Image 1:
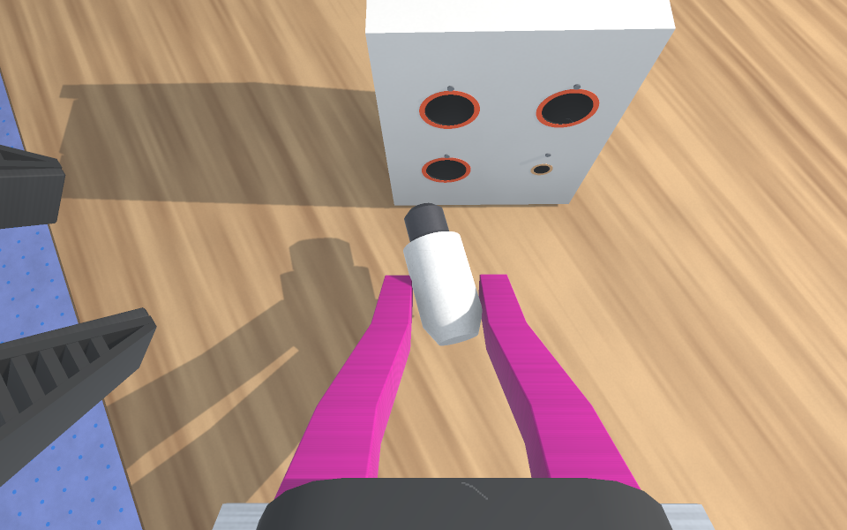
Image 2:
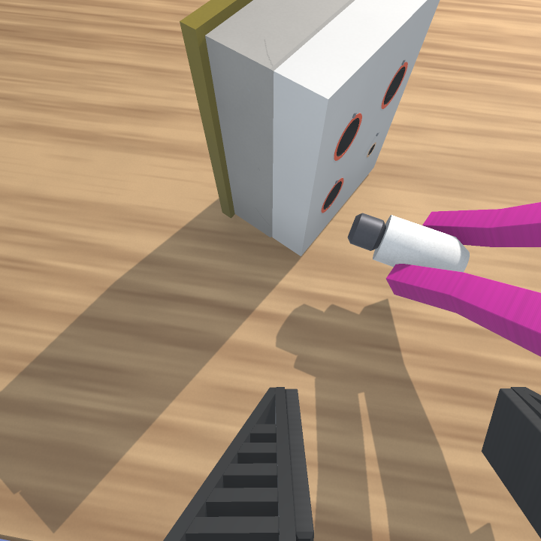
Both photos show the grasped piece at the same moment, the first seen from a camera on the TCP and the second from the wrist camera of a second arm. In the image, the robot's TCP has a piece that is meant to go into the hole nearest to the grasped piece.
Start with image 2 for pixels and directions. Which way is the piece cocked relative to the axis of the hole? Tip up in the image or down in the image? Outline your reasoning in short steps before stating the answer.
Tip at (351, 226)
30 mm back along its center line: (417, 250)
If it were straight, that would be at (411, 263)
The difference has a component of 14.5 px up in the image
At about 2.39 px/mm, that's 14.5 / 2.39 = 6.1 mm
Its rear end leans asin(6.1 / 30) = 12° that way, so its tip points down in the image
Answer: Down
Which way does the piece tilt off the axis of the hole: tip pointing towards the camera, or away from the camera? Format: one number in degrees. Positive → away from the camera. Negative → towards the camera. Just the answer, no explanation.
-8
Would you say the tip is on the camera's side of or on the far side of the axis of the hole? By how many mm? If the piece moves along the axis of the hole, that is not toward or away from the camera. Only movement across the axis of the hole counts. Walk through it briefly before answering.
Image 2: tip at (351, 226), hole at (332, 195)
Image 1: tip at (422, 209), hole at (446, 170)
Let g be the gap along the axis, d the offset away from image 2's camera, and s the offset downward in image 2
s ≈ 7.4 mm
In image 2 it looks 14.5 mm out along the axis: 0.97 g + 0.22 d - 0.01 s = 14.5
In image 1 it looks -9.0 mm across the axis (right is positive): 0.54 d - 0.84 s = -9.0
Solving: g = 16.2 mm, d = -5.2 mm
Answer: 5.2 mm to the camera's side
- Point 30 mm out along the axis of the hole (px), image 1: (447, 245)
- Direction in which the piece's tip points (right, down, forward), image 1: [-0.25, -0.92, 0.32]
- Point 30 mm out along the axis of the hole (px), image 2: (388, 229)
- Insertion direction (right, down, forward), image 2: [-0.79, -0.55, 0.25]
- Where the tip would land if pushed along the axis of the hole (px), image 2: (321, 208)
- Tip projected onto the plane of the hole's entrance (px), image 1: (422, 170)
